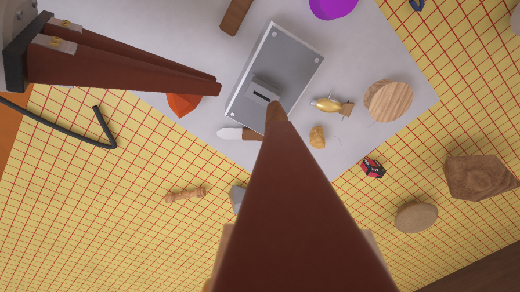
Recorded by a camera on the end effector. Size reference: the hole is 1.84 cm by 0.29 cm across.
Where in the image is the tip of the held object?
(277, 98)
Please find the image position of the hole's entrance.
(261, 96)
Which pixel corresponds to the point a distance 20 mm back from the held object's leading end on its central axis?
(277, 105)
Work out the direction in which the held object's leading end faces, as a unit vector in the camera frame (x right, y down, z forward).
[0.07, -0.47, 0.88]
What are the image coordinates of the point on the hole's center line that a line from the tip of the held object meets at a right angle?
(260, 102)
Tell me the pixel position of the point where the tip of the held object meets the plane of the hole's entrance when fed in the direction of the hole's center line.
(277, 92)
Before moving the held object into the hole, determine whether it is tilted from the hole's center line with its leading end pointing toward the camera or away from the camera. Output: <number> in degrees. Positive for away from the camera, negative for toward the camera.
0
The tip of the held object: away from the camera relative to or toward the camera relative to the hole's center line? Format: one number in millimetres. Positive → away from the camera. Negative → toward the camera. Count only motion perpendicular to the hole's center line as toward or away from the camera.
-5.5
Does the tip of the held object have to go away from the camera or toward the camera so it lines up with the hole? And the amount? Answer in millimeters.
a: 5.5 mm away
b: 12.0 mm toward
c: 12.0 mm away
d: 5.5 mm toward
a
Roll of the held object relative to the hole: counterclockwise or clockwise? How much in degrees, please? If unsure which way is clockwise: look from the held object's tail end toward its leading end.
30° clockwise
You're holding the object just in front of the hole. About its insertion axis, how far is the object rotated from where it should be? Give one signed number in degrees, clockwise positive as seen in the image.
+30°
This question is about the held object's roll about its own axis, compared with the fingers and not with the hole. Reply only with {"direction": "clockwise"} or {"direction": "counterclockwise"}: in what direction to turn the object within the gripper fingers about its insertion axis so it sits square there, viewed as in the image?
{"direction": "clockwise"}
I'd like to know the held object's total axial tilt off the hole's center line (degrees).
0
